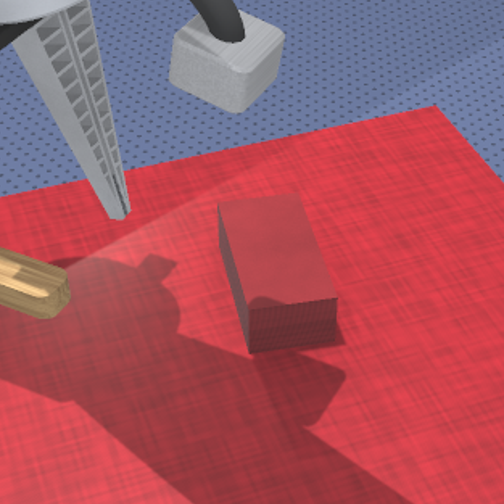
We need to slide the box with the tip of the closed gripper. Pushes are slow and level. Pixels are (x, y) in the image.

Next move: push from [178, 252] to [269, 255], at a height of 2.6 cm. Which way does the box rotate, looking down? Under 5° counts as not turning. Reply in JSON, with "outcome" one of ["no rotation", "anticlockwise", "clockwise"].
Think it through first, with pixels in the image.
In the image, it goes mostly right.
The center of mass is at [274, 269]. Projected to the push's height, it's at [274, 254].
The push's line passes through the center of mass.
Pushing right, through the center of mass, slides it with almost no turn.
Answer: {"outcome": "no rotation"}
